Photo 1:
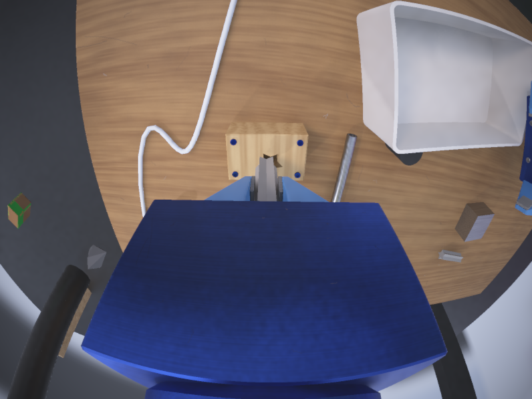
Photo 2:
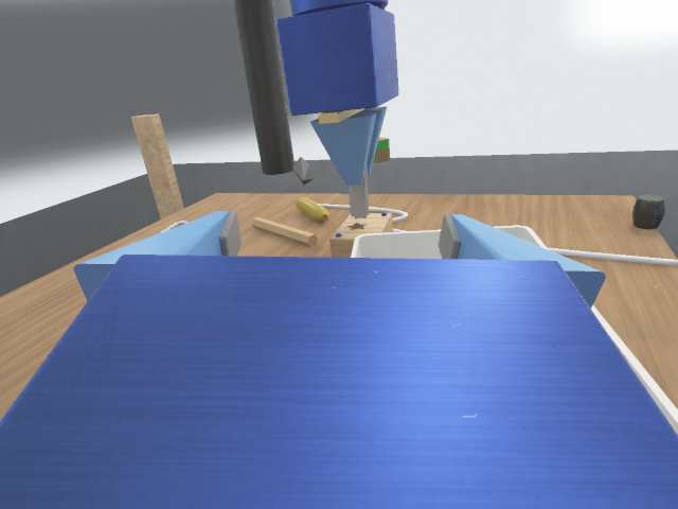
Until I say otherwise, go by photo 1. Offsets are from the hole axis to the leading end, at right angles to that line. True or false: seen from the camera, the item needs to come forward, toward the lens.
False

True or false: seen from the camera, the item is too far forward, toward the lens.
True

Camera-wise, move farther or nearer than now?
Farther

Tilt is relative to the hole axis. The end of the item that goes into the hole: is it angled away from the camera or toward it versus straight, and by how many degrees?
Away from the camera, 2°

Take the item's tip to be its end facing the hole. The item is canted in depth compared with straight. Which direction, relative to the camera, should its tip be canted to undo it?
Toward the camera

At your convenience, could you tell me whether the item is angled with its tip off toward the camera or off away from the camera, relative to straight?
Away

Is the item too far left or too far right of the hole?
left

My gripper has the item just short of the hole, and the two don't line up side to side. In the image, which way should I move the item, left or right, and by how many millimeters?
Right, 3.1 mm
